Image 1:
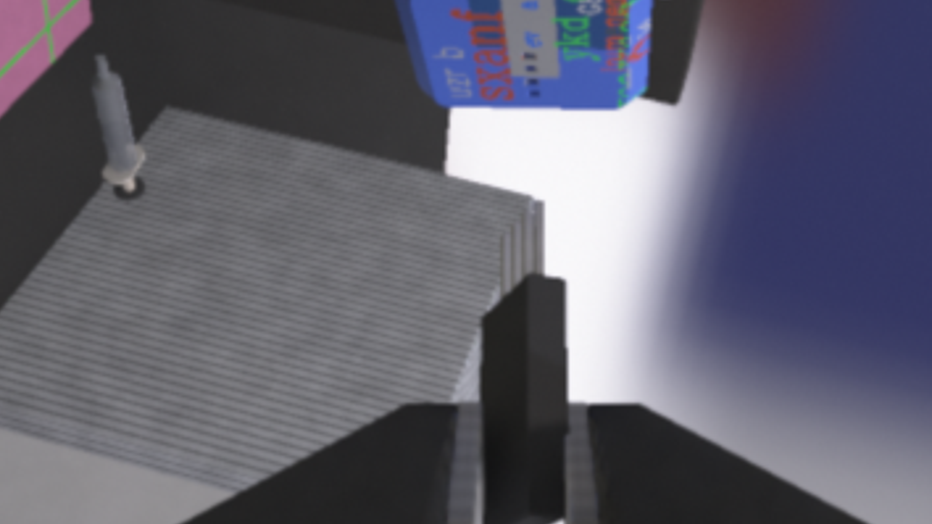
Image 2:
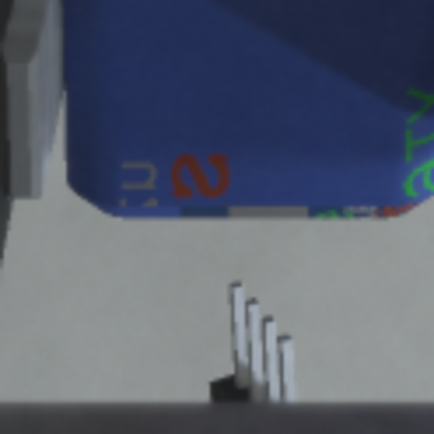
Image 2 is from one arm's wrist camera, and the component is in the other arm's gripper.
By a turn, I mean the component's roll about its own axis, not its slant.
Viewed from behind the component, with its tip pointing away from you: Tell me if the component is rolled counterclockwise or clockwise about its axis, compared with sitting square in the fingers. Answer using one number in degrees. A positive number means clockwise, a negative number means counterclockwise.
22.3
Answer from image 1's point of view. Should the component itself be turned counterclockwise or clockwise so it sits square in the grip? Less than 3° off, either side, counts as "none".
Counterclockwise
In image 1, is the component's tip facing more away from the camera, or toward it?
Away
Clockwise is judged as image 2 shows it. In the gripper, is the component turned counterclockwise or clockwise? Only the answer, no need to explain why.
Counterclockwise
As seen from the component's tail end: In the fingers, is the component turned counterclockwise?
No
